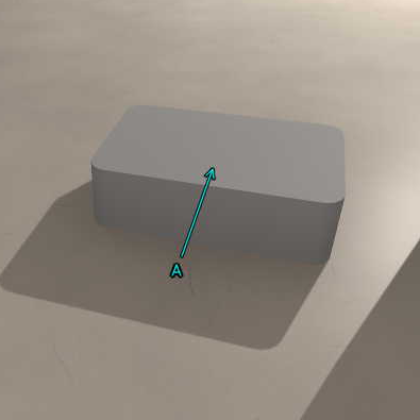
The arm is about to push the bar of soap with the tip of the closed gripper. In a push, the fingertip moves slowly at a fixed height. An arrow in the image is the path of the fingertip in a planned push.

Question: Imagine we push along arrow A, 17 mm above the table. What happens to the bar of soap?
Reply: It slides along with almost no turn.
